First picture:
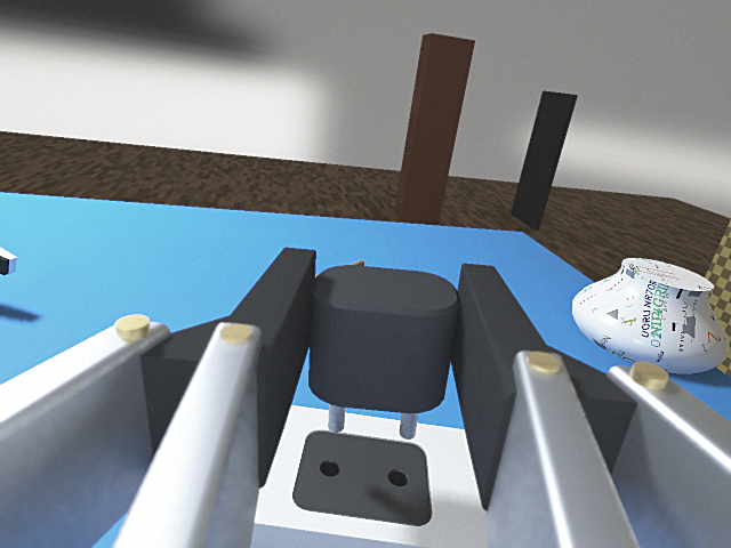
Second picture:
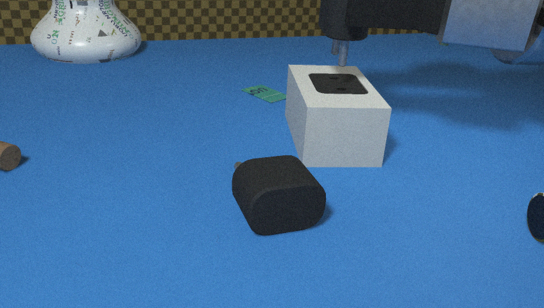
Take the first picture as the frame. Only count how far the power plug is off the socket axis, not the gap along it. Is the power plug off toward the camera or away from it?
away

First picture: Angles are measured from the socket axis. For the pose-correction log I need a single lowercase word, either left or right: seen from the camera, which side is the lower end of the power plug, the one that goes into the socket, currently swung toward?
right

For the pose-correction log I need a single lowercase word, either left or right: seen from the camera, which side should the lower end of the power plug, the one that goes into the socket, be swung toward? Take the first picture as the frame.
left
